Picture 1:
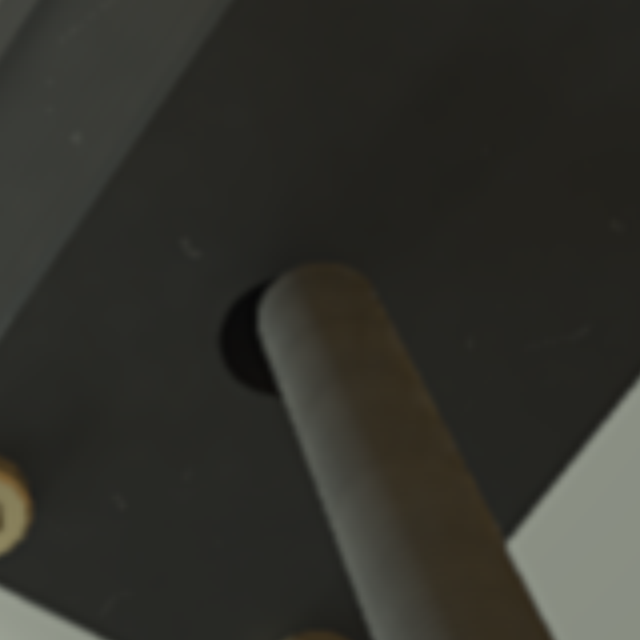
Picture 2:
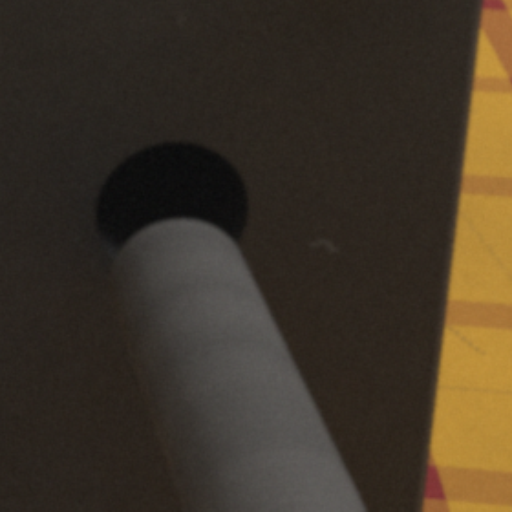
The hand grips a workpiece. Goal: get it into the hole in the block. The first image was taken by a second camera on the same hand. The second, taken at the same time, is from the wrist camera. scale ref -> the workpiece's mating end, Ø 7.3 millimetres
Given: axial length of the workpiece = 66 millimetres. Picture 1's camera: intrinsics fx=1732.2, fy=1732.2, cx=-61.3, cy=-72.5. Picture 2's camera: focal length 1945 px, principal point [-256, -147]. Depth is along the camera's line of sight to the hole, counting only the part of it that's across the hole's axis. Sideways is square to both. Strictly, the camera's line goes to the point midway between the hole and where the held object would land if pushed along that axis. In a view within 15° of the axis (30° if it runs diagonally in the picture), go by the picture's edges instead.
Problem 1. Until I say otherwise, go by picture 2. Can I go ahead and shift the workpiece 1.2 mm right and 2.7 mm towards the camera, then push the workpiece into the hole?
Yes. It's already straight, so go ahead.
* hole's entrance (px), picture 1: [285, 337]
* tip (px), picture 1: [319, 317]
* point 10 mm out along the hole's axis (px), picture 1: [319, 429]
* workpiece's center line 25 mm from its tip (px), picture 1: [437, 584]
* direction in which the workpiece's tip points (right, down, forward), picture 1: [-0.01, -0.28, 0.96]
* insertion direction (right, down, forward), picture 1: [0.00, -0.29, 0.96]
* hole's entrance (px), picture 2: [172, 211]
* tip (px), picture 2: [177, 280]
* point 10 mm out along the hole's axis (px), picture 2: [214, 307]
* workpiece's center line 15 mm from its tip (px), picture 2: [246, 446]
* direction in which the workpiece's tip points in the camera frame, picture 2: [0.00, -0.30, 0.95]
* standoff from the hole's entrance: 2.1 mm
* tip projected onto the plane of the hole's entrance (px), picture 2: [169, 261]
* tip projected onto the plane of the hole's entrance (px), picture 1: [312, 300]
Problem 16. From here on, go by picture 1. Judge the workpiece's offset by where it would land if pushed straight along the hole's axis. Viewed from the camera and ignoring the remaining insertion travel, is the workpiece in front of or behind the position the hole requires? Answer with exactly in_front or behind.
in_front
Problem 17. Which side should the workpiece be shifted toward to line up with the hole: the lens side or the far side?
the far side
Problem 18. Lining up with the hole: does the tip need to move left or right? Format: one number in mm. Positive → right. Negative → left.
-2.4
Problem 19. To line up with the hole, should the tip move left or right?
left
